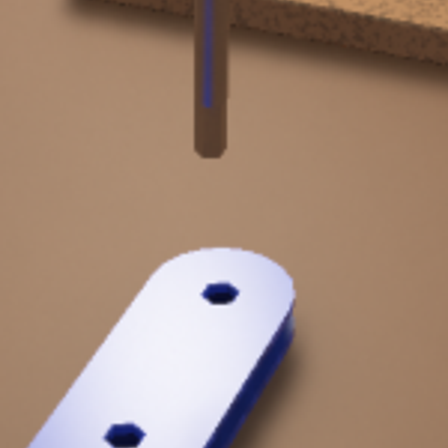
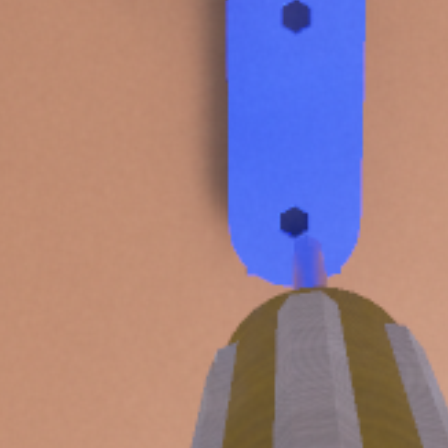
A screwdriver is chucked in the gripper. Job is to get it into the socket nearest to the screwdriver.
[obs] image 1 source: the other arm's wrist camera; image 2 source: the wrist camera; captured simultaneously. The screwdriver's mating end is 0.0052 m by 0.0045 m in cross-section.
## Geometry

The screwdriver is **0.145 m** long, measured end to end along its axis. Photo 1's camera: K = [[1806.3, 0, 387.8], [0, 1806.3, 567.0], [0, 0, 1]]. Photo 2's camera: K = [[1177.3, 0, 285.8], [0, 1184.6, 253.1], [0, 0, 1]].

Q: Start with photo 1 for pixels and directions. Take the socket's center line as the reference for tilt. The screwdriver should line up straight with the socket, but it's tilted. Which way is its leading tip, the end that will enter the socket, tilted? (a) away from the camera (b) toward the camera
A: a
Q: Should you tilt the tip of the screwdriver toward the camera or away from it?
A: toward
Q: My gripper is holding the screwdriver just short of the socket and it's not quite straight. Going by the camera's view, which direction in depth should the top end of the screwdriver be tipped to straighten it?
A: Away from the camera
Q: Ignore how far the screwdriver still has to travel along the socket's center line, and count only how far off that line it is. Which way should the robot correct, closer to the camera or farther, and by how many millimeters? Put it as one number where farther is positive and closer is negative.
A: +1.3 mm
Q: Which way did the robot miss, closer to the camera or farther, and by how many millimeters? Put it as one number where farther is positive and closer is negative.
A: -1.3 mm
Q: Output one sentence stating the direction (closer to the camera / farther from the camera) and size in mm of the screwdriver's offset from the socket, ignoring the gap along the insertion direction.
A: The screwdriver is 1.3 mm closer to the camera.
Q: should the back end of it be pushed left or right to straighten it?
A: left
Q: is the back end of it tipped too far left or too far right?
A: right
